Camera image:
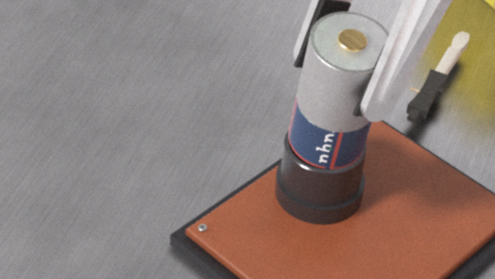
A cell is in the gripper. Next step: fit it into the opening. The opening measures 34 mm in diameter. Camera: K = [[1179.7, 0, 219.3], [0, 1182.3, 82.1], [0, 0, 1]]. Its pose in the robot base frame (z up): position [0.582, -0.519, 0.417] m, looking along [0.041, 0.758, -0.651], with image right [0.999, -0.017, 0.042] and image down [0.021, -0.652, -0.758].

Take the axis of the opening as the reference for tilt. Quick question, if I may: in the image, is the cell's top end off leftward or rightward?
It is off 4° rightward.
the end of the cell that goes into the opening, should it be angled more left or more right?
right
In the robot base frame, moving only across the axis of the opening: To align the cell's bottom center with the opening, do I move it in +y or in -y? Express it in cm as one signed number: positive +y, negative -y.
2.74
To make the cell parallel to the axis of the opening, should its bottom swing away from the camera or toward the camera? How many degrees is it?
toward, 8°
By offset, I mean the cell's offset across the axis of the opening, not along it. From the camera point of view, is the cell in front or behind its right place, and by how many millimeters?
In front, 27.8 mm
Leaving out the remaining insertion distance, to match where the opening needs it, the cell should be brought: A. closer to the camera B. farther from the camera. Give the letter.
B
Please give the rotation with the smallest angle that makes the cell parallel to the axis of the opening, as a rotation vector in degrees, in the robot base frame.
[-8, -3, 0]
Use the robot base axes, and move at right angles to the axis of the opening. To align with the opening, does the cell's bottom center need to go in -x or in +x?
+x
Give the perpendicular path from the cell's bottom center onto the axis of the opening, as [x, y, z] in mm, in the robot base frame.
[4.8, 27.4, 0.0]
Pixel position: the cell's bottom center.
(326, 138)
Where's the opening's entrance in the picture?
(325, 143)
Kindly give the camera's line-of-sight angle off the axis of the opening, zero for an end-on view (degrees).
47°
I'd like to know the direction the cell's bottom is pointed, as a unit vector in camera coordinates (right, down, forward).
[-0.10, 0.65, 0.75]
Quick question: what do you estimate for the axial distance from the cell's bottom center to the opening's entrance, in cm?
2.90 cm
